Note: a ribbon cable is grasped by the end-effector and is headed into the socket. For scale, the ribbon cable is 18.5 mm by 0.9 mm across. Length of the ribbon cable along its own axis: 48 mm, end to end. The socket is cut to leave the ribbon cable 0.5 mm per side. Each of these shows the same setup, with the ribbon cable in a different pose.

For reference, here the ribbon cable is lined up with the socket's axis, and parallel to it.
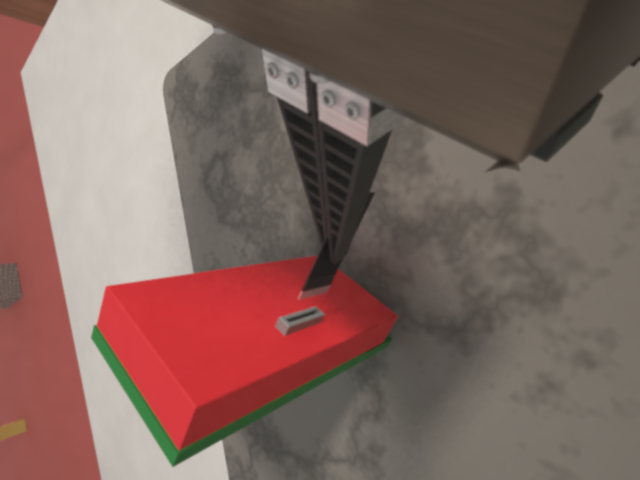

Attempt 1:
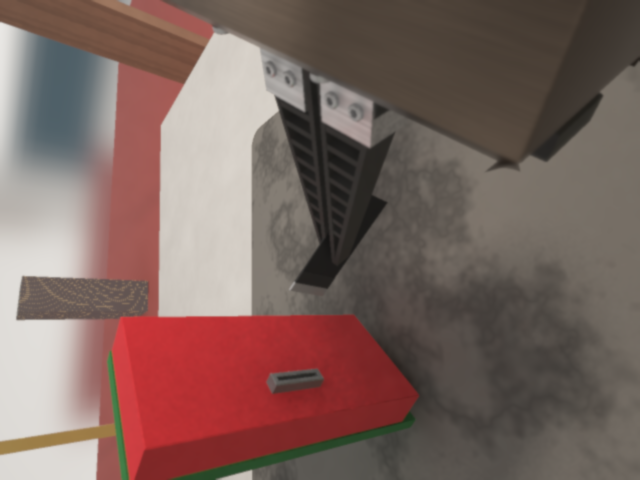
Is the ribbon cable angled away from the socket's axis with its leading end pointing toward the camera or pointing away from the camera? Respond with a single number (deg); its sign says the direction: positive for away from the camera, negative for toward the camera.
-5

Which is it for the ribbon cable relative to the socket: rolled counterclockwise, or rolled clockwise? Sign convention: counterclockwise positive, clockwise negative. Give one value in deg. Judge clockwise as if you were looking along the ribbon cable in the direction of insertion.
3

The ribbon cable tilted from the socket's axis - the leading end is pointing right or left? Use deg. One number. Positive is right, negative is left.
-8

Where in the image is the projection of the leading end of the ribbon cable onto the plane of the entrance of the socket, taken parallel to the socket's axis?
(280, 349)

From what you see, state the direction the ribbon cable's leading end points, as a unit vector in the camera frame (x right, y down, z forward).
[-0.53, 0.80, 0.29]

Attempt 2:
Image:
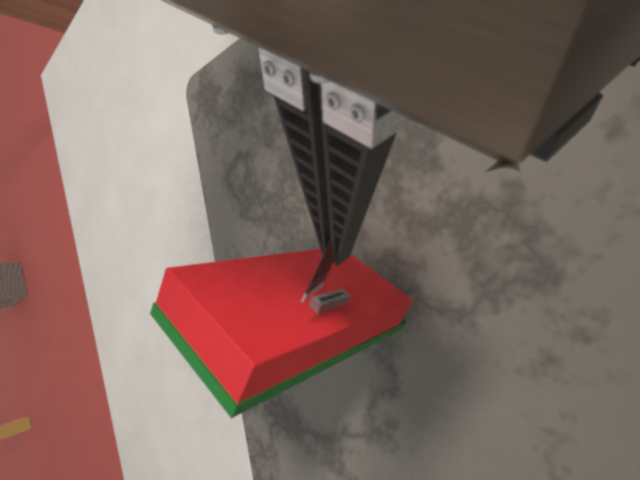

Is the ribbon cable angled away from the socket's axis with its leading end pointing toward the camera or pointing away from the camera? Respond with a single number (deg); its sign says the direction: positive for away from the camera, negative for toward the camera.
0

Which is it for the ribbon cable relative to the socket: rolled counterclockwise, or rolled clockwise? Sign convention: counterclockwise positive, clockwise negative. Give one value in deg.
16

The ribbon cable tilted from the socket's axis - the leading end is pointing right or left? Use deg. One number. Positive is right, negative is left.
0

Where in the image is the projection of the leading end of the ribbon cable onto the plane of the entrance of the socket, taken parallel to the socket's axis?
(303, 312)

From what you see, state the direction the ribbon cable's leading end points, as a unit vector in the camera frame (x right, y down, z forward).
[-0.39, 0.85, 0.37]

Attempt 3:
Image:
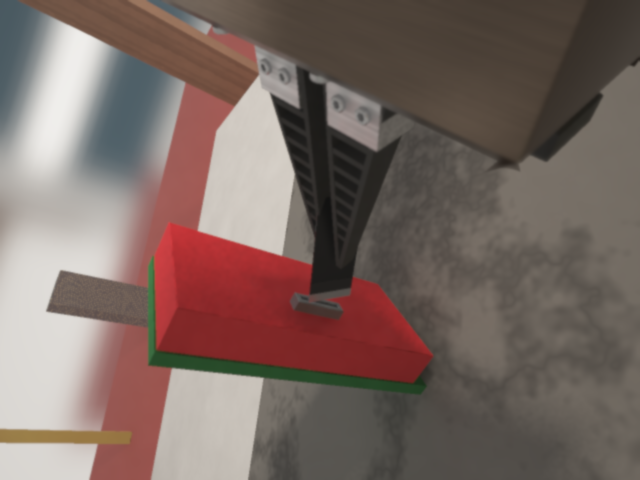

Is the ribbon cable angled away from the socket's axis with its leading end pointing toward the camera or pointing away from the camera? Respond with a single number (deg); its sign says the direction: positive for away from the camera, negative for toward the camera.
19

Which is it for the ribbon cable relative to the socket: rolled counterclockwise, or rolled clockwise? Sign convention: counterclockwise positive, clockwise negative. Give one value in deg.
0

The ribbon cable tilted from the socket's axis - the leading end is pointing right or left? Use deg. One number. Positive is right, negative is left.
18

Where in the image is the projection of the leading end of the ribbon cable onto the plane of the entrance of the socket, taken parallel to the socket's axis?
(323, 307)

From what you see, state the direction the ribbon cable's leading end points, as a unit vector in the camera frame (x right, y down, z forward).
[-0.09, 0.83, 0.55]

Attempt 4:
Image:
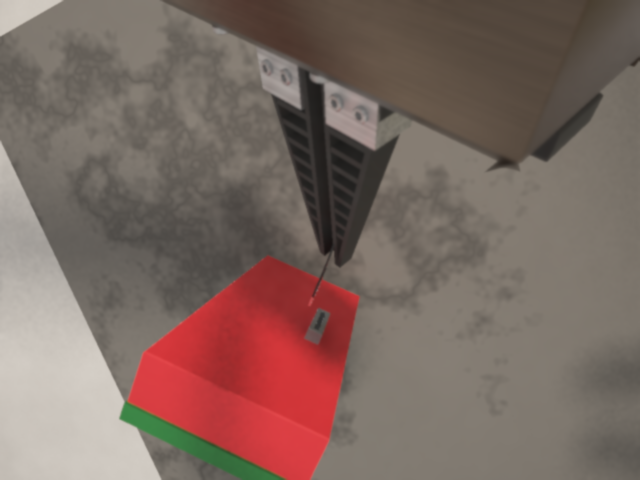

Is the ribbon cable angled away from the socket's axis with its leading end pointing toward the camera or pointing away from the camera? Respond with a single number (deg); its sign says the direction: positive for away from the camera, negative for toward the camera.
6

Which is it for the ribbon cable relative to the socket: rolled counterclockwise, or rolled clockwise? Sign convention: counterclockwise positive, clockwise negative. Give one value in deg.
1

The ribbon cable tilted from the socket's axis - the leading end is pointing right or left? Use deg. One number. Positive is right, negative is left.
1

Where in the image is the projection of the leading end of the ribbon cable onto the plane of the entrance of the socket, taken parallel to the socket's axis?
(303, 319)

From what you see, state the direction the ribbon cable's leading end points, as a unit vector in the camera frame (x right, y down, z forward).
[-0.34, 0.87, 0.34]

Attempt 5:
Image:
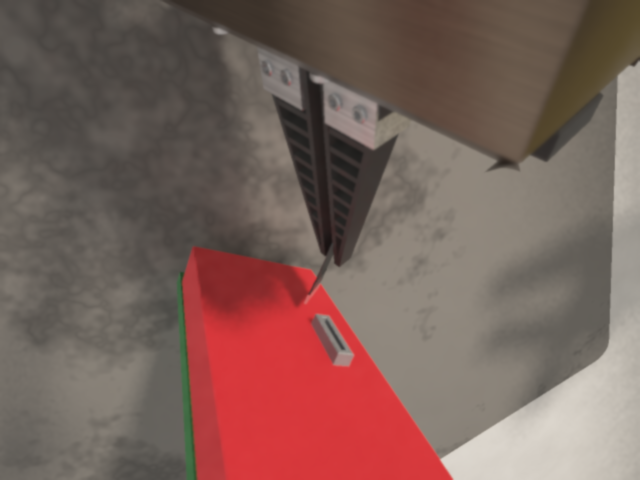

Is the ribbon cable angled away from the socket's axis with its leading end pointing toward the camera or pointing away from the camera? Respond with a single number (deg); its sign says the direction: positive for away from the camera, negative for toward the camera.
2

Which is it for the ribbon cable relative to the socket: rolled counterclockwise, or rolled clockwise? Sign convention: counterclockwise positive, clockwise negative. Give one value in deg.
-35

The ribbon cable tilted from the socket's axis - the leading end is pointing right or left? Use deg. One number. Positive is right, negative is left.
-3

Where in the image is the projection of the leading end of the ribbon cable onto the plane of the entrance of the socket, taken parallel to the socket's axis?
(311, 296)

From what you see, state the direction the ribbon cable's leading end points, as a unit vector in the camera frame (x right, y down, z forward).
[-0.39, 0.87, 0.31]

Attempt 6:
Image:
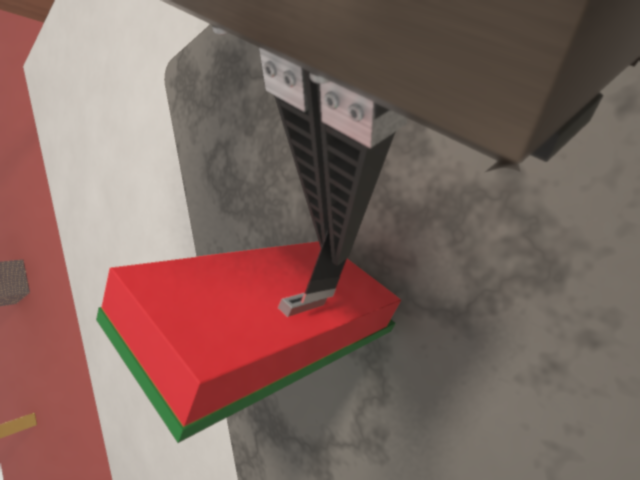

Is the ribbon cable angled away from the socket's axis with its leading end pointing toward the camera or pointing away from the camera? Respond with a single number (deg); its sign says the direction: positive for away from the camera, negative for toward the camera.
-3

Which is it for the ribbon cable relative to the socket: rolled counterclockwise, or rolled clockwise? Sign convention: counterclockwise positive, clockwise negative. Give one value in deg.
-4

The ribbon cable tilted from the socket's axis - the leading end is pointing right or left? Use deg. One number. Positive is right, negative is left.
4

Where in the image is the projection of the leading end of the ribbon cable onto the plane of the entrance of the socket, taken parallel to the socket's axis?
(314, 306)

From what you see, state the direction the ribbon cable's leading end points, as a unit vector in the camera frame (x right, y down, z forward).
[-0.32, 0.89, 0.33]

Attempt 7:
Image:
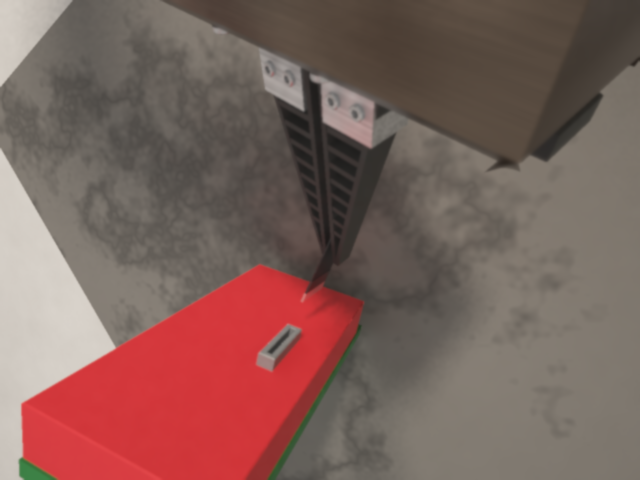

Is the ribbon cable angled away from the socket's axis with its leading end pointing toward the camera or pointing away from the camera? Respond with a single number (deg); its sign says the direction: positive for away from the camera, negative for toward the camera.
4

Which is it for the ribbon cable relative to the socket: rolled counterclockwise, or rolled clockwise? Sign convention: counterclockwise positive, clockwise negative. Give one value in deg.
-4

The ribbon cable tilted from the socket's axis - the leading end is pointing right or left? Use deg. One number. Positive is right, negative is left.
-11

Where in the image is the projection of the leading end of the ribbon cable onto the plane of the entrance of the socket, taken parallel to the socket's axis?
(307, 312)

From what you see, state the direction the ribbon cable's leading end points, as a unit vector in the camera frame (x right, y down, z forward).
[-0.39, 0.85, 0.37]
